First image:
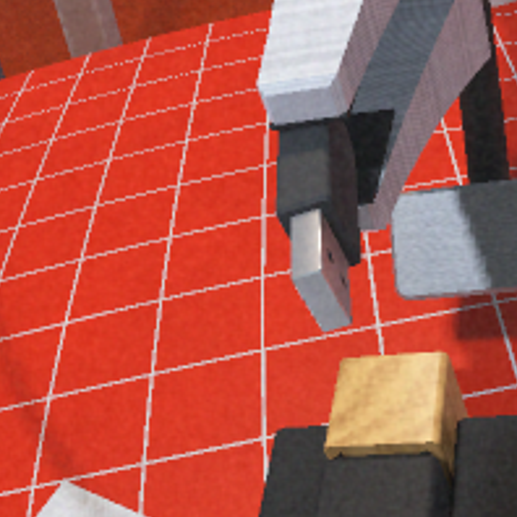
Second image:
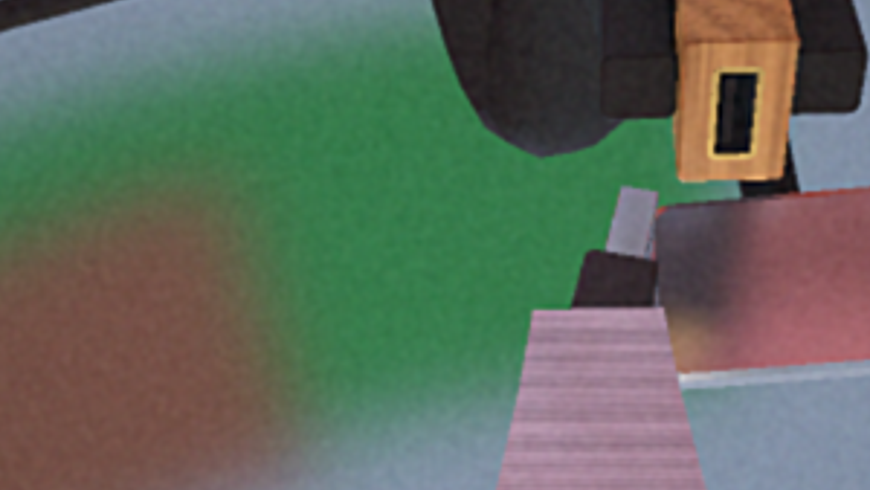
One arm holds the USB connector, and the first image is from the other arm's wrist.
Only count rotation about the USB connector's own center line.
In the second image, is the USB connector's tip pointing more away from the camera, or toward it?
away
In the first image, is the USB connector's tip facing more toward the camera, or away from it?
toward
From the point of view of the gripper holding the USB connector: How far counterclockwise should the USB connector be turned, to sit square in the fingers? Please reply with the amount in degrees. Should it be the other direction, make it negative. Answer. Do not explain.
4
